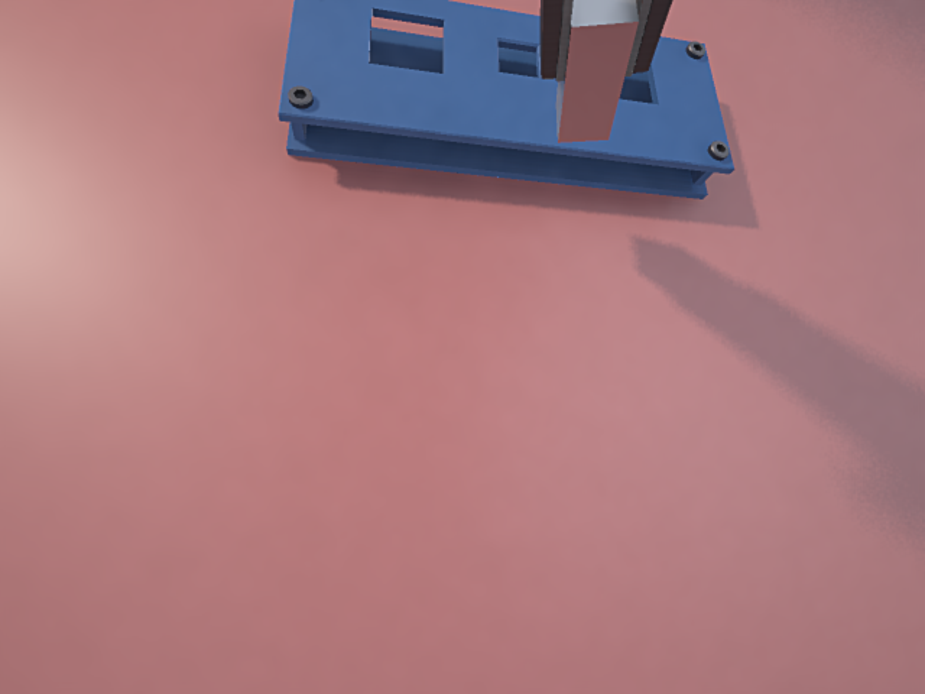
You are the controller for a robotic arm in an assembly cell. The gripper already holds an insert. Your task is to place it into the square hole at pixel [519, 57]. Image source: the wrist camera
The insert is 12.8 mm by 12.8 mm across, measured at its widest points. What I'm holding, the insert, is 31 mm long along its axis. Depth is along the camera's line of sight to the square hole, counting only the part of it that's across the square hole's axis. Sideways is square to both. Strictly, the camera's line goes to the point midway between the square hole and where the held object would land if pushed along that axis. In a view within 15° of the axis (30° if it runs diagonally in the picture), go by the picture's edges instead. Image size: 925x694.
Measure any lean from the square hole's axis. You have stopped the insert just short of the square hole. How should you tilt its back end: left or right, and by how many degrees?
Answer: Right, 15°
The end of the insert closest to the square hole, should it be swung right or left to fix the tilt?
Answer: It should be swung left.
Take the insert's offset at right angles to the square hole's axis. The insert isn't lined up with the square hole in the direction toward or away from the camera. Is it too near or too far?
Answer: Too near
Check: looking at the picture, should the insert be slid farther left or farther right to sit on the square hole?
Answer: Farther left
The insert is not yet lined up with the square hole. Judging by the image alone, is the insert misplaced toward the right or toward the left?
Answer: Toward the right
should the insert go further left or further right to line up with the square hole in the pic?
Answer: further left
